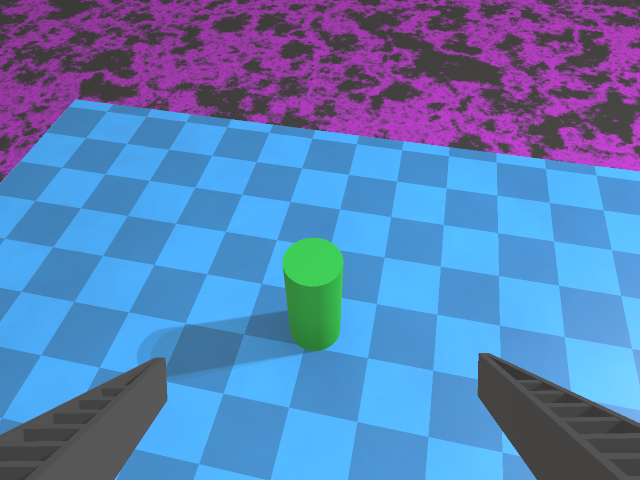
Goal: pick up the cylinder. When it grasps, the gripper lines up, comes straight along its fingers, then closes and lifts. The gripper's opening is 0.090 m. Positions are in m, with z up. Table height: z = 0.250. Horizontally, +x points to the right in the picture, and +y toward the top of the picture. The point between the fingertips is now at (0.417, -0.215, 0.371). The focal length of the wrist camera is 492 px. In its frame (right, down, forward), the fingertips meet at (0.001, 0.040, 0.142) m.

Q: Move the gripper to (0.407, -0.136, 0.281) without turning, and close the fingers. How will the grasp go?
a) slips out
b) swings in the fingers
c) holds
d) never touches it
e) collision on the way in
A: c

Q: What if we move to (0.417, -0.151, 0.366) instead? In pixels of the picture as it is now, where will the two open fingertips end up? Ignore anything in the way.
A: (203, 224) and (440, 221)

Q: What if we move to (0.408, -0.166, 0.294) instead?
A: (209, 348) and (399, 345)
